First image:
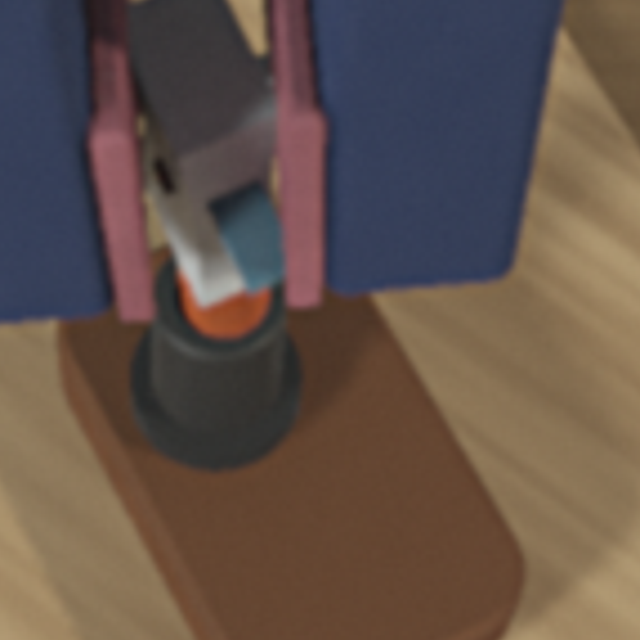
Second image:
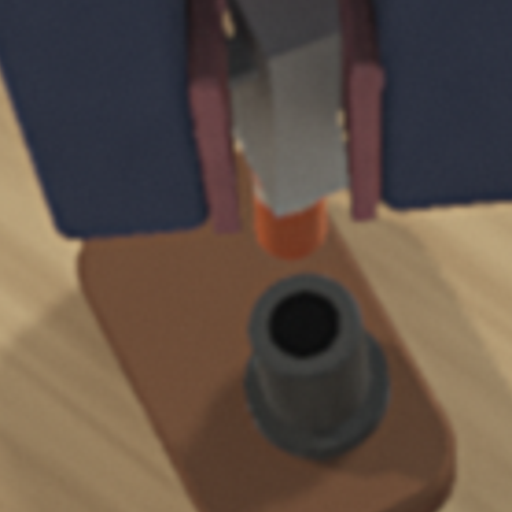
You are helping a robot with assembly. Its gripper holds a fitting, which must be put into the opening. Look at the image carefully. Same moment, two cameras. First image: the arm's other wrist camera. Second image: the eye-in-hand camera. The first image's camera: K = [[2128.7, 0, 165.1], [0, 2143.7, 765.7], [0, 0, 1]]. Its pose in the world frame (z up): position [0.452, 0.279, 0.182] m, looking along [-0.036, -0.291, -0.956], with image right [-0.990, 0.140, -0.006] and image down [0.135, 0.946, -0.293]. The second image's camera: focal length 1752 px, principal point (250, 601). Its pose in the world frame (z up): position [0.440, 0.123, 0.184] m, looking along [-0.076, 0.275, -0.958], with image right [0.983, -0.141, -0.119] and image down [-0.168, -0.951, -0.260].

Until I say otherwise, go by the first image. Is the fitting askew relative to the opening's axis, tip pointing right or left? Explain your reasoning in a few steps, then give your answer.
Tip at (226, 299)
30 mm back along its center line: (199, 91)
If it were straight, that would be at (237, 56)
The difference has a component of 36.3 px left
At about 16.09 px/mm, that's 36.3 / 16.09 = 2.3 mm
Its upper end leans asin(2.3 / 30) = 4° that way, so its tip points right
Final answer: right
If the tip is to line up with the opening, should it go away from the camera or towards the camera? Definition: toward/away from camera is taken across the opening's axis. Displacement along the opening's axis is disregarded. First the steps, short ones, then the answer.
The first image: tip at (226, 299), opening at (219, 295)
The second image: tip at (291, 232), opening at (304, 324)
Let g be the gap along the axis, d the offset away from the first image's camera, and s the offset to the right in the first image
s ≈ 0.6 mm
In the first image it looks -0.3 mm out along the axis: 0.49 g + 0.87 d = -0.3
In the second image it looks 8.4 mm out along the axis: 0.41 g - 0.89 d + 0.21 s = 8.4
Solving: g = 8.7 mm, d = -5.3 mm
Final answer: away
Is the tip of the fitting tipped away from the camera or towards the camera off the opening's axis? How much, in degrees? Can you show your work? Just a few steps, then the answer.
Tip at (226, 299)
30 mm back along its center line: (199, 91)
If it were straight, that would be at (237, 56)
The difference has a component of 35.2 px towards the camera
At about 13.96 px/mm, that's 35.2 / 13.96 = 2.5 mm
Its upper end leans asin(2.5 / 30) = 5° that way, so its tip points away from the camera
Final answer: away, 5°
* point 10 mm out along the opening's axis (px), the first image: (221, 228)
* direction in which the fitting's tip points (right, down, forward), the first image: [0.08, 0.21, 0.97]
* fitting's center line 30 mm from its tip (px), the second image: (284, 18)
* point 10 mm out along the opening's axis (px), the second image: (294, 278)
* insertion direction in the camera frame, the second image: [0.12, 0.26, 0.96]
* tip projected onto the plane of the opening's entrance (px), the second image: (299, 273)
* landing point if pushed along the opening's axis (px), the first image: (224, 354)
